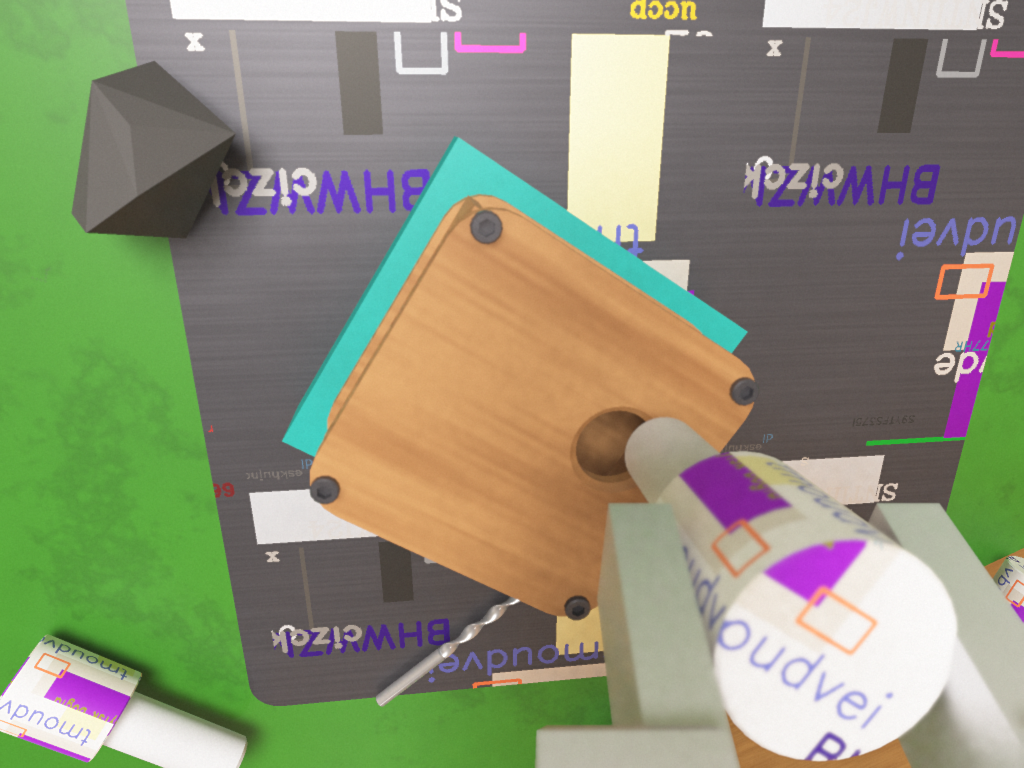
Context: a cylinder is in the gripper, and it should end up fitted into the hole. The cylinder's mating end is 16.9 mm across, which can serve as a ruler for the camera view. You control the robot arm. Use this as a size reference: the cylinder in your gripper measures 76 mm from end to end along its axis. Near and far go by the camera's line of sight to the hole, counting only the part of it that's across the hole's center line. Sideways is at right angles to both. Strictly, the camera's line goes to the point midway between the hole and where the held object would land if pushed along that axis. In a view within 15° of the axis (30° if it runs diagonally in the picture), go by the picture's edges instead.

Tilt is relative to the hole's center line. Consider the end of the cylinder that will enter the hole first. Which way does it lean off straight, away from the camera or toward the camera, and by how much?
Away from the camera, 9°
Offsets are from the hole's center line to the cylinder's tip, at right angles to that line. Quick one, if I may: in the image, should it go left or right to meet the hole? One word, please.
left
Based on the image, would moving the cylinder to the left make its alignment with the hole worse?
No
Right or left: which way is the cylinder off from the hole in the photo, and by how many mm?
Right, 8.2 mm
